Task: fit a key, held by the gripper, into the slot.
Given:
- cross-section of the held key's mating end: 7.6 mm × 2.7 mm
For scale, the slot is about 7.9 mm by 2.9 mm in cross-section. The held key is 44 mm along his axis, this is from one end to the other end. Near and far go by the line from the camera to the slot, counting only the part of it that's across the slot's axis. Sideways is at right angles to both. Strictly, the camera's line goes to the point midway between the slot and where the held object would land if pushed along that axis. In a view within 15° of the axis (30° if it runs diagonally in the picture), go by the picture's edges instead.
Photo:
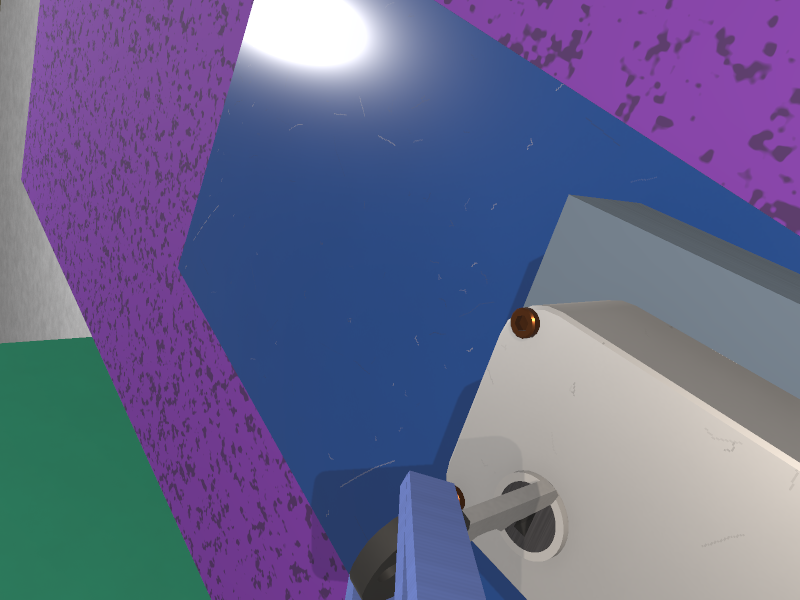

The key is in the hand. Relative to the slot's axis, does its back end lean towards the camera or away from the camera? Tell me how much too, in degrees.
0 deg
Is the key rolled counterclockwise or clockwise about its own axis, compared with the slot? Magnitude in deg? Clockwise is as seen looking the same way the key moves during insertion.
clockwise, 10 deg
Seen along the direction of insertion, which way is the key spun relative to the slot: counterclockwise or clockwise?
It's spun clockwise.
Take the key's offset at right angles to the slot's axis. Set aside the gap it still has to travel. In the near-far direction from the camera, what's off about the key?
It's too near the camera.
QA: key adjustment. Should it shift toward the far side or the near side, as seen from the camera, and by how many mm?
Far side, 9.5 mm
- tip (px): (550,493)
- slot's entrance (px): (526,516)
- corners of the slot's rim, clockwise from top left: (528,495), (539,506), (524,537), (513,526)
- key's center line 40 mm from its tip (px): (383,561)
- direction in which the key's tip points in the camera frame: [0.75, -0.04, 0.66]
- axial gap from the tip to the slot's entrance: 0.0019 m
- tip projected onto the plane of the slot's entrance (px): (556,491)
